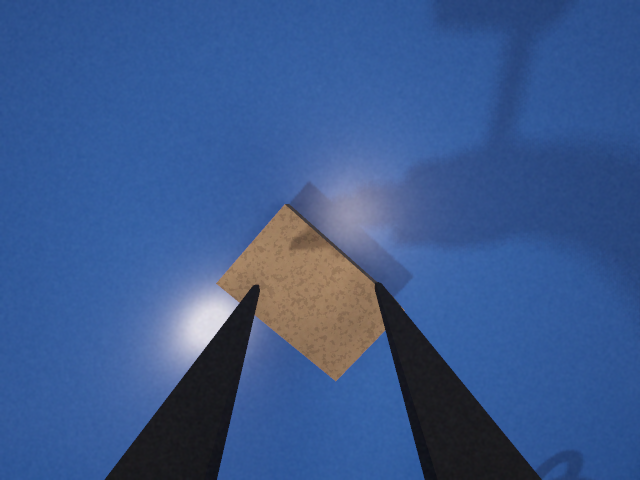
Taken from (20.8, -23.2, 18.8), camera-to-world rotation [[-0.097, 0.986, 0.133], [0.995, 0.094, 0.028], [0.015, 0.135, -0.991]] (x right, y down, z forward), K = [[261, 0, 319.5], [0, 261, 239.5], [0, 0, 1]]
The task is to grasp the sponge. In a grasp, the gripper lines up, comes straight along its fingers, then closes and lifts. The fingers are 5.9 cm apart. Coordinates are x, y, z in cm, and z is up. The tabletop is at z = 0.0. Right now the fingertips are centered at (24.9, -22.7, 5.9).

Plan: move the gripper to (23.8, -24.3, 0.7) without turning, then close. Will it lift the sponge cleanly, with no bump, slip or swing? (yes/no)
no
